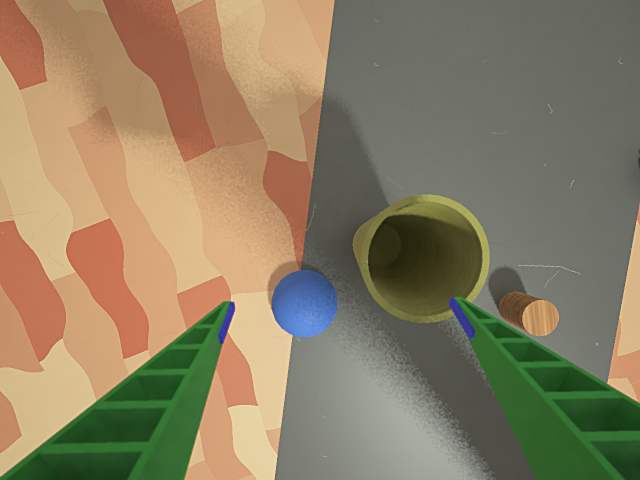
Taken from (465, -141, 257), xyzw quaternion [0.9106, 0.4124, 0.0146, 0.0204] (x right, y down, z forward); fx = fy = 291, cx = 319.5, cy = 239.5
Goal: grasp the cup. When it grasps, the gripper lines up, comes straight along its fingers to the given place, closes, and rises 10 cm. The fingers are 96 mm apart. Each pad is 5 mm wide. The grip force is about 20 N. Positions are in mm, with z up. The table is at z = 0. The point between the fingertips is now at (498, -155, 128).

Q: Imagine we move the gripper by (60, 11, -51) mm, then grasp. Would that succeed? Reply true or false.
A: false

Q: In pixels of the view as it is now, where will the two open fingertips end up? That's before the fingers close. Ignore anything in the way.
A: (334, 342) and (485, 339)

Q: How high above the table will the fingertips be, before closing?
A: 77 mm
